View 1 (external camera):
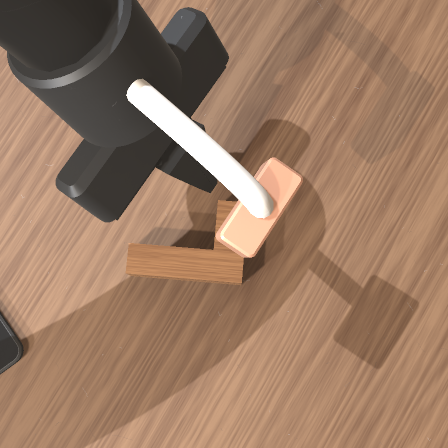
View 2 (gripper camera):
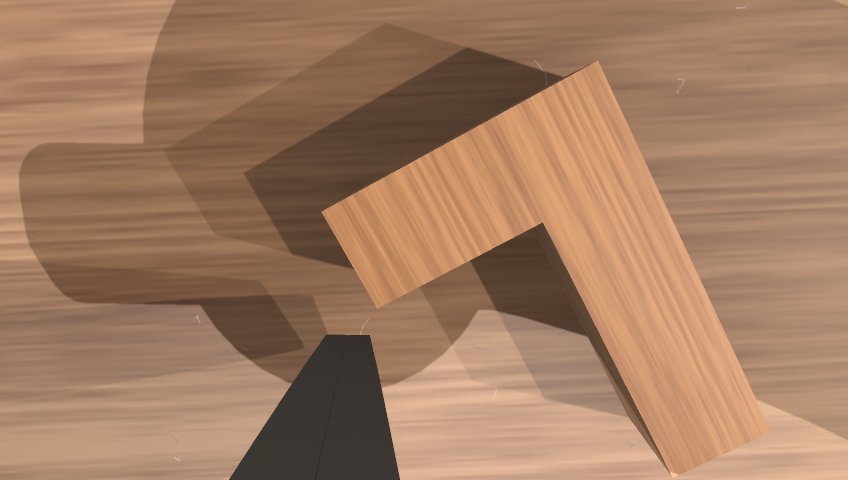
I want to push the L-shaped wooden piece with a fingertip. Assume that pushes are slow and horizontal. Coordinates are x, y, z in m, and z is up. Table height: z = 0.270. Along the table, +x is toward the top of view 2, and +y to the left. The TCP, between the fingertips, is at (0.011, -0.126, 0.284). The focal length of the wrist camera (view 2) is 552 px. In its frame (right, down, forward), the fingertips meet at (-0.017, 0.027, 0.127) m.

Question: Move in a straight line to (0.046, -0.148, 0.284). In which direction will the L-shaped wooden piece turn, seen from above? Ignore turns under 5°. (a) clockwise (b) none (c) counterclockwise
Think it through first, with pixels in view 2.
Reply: The push goes from (351, 357) to (448, 207).
In view 2, it goes mostly up.
The center of mass is at (560, 250).
The push's line passes left of the center of mass.
Pushing up, left of the center of mass, turns it clockwise.
Answer: a

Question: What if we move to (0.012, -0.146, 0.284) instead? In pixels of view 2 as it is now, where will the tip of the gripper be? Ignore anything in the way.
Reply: (437, 356)

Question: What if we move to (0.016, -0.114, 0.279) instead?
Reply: (303, 328)
